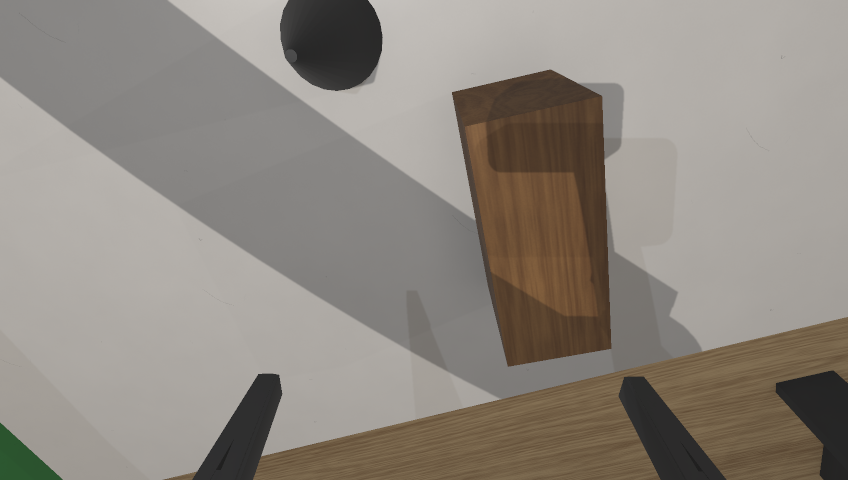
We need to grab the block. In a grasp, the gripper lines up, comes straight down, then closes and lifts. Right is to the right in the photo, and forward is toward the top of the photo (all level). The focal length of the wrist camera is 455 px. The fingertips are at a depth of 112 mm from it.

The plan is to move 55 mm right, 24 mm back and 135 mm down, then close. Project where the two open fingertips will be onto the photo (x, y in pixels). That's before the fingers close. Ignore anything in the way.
[457, 227] and [613, 229]

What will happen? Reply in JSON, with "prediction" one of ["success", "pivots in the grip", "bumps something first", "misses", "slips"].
{"prediction": "success"}

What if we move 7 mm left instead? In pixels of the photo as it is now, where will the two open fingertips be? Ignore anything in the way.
[251, 385] and [593, 387]

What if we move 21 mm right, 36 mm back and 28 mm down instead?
[380, 398] and [627, 400]

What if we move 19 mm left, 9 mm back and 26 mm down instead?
[246, 341] and [521, 343]
